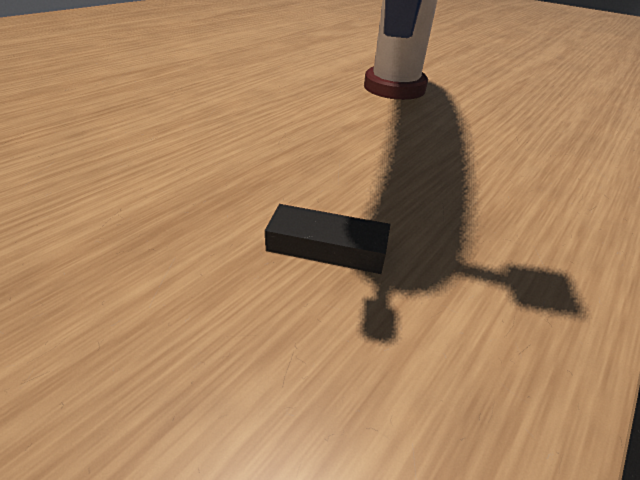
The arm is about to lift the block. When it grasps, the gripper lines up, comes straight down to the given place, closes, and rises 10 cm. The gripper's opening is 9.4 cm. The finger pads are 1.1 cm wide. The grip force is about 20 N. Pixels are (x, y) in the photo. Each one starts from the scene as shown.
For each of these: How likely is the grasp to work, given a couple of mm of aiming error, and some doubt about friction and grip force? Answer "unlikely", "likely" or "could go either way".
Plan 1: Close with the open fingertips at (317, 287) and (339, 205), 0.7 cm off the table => likely
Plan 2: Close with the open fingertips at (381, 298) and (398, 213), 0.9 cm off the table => could go either way
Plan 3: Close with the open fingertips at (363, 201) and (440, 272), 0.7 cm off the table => unlikely
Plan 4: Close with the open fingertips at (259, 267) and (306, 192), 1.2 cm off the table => likely
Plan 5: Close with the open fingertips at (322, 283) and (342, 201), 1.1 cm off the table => likely
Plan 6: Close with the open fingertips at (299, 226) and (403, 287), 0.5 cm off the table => unlikely
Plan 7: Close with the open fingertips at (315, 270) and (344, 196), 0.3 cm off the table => likely
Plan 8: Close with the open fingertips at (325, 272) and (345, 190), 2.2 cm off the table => unlikely
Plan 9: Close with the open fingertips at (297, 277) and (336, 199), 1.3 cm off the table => likely
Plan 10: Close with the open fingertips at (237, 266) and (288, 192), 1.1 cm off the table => unlikely
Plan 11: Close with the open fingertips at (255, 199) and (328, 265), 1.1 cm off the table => unlikely
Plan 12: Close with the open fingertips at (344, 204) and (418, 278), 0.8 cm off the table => unlikely
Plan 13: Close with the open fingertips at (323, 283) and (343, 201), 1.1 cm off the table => likely
